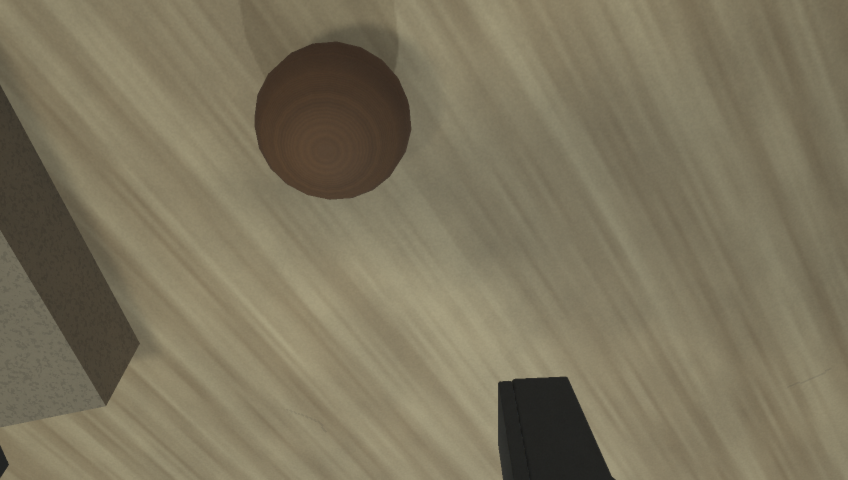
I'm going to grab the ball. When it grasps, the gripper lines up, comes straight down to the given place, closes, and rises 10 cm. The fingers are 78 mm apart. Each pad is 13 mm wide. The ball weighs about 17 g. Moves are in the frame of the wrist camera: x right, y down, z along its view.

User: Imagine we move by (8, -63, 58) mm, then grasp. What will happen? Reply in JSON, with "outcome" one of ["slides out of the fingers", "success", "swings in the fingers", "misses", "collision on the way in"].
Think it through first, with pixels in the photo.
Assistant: Open fingertips: (178, 102) and (508, 86)
Their height above the table: 23 mm
Way in: clear.
The fingers overlap it by 15 mm from their tips.
Width at the pads: 36 mm
Once gripped, the pads press on it about 10° from head-on.
Weight: about 17 g
Center of mass: (333, 122), 8 mm horizontally from the middle of where it's gripped
The pads can hold that.
Answer: {"outcome": "success"}

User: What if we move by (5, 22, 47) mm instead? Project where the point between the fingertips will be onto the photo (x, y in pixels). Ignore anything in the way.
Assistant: (322, 468)

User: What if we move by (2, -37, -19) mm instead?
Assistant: (222, 176)

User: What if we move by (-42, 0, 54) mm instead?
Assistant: (123, 363)
